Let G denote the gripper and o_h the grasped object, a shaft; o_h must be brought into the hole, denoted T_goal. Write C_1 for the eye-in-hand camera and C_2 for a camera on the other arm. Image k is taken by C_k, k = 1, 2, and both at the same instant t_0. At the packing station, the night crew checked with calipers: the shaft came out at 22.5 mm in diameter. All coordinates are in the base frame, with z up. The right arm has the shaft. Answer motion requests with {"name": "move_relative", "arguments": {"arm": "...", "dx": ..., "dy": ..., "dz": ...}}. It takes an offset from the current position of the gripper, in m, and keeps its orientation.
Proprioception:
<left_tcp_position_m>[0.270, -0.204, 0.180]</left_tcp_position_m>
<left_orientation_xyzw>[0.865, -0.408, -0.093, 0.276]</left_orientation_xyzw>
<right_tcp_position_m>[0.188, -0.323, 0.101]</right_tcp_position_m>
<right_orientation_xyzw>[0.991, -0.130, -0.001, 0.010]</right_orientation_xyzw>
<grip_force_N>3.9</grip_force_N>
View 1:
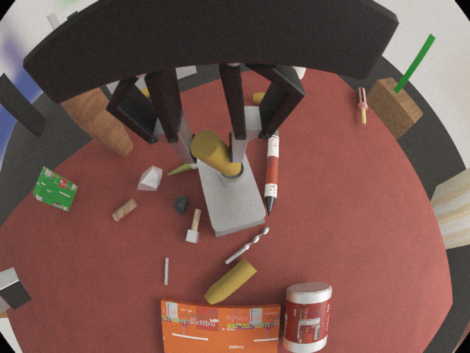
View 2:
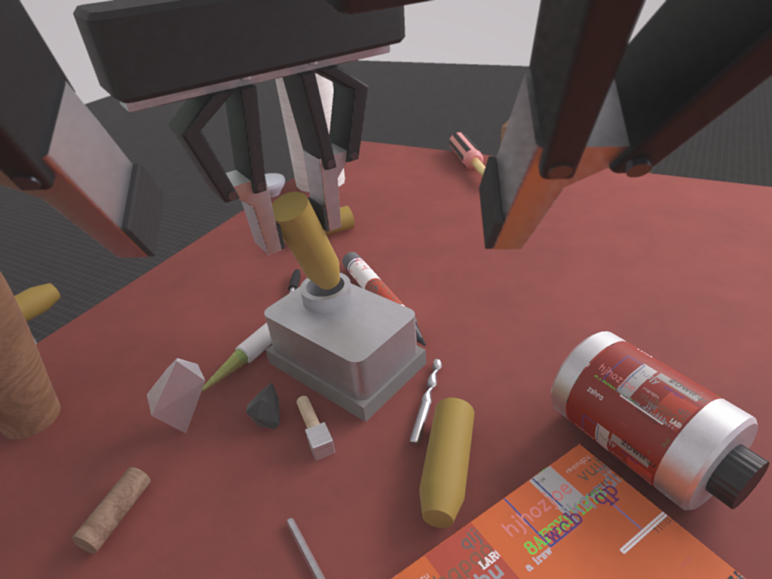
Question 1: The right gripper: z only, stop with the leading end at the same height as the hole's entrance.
{"name": "move_relative", "arguments": {"arm": "right", "dx": 0.000, "dy": 0.000, "dz": -0.004}}
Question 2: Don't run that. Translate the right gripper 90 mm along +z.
{"name": "move_relative", "arguments": {"arm": "right", "dx": 0.000, "dy": 0.000, "dz": 0.090}}
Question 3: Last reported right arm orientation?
[0.991, -0.130, -0.001, 0.010]
